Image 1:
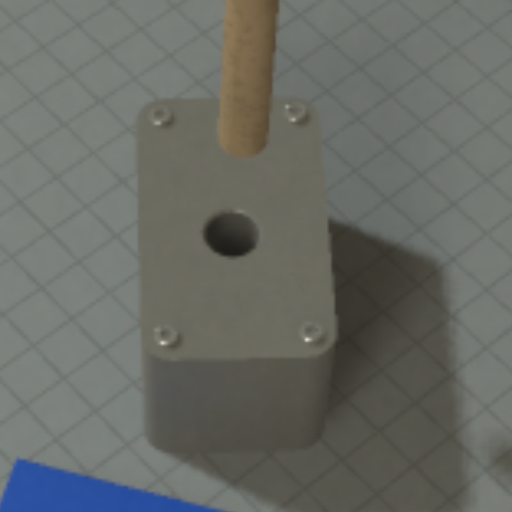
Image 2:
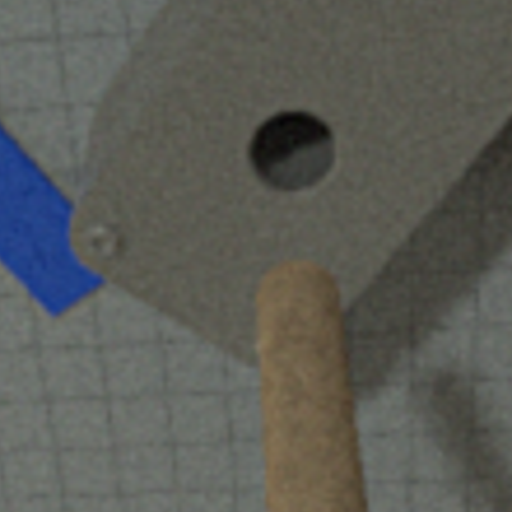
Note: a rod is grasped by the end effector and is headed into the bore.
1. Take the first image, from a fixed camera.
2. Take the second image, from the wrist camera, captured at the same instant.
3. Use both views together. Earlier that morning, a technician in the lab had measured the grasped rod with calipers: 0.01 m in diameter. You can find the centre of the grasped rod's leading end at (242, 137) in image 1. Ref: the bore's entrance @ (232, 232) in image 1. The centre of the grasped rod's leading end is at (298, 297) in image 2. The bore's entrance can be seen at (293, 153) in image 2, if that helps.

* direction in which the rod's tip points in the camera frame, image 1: [-0.03, 0.53, 0.85]
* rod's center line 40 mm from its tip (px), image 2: (315, 490)
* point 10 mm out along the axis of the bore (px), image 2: (295, 185)
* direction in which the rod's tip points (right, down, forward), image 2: [0.01, -0.63, 0.78]
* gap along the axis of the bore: 36 mm
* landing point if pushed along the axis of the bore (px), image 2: (293, 168)
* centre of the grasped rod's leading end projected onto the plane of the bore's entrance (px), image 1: (238, 239)
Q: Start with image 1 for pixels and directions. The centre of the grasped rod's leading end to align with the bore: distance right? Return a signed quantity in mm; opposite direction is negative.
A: -1
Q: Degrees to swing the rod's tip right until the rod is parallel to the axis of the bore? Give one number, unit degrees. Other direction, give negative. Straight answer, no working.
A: 1
